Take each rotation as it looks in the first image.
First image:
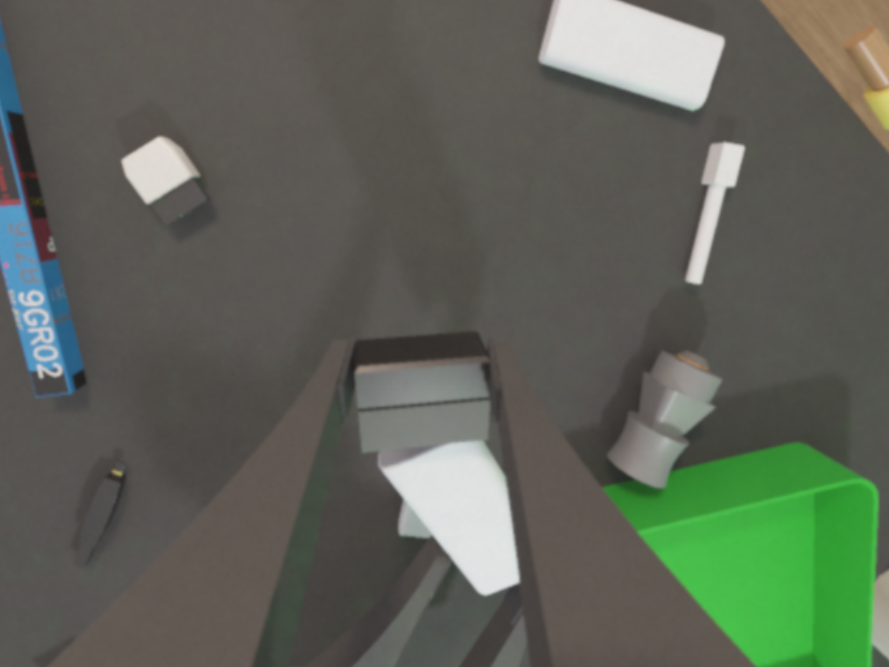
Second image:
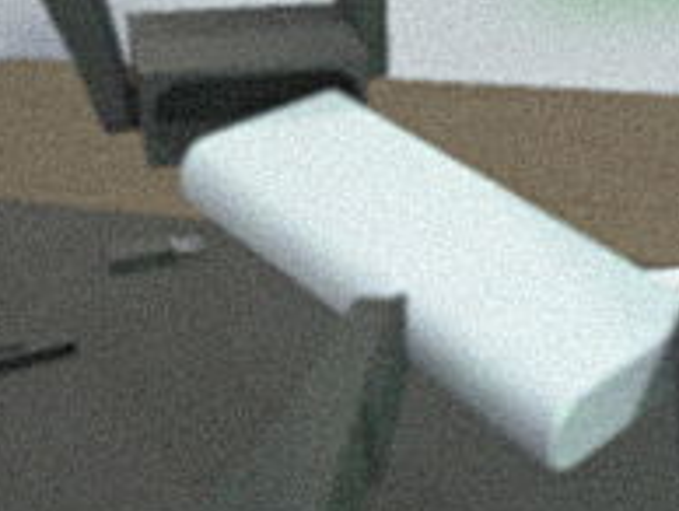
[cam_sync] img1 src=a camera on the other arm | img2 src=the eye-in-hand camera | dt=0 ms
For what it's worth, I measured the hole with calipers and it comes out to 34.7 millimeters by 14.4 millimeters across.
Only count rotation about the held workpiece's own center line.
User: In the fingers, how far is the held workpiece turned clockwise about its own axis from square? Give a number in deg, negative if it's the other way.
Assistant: -4
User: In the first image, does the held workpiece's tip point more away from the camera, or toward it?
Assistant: toward
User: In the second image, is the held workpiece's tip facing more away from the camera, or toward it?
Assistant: away
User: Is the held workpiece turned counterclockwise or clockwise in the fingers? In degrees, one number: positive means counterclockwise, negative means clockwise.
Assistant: +4
